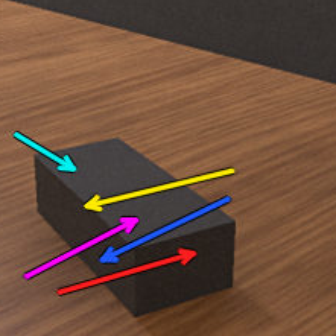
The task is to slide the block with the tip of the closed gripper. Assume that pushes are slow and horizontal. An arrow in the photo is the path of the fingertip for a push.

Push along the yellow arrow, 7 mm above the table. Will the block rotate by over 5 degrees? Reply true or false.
true
